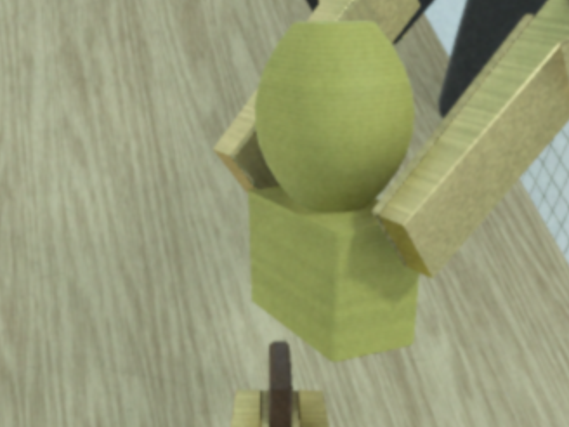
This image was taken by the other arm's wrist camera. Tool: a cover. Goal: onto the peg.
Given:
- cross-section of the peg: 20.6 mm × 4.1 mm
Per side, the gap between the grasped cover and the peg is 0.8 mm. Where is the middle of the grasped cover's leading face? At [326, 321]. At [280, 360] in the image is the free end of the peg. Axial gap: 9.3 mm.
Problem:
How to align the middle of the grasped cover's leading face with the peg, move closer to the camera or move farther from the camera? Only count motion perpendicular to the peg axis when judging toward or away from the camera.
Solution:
farther
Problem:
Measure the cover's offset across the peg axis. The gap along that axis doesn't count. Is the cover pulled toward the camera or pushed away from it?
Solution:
pulled
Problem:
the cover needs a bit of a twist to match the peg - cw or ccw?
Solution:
cw
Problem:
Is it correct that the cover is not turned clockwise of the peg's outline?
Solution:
Yes
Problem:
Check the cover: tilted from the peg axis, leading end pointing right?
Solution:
yes
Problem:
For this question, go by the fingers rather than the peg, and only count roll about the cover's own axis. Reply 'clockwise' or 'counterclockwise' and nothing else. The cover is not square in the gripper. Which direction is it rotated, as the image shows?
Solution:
clockwise
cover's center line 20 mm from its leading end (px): [329, 207]
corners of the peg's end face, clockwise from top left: [273, 340], [285, 340], [288, 382], [274, 381]
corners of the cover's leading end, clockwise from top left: [249, 300], [323, 287], [416, 345], [331, 364]
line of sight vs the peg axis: 65.7 deg
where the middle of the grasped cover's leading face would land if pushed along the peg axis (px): [324, 368]
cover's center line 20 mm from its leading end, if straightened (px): [333, 207]
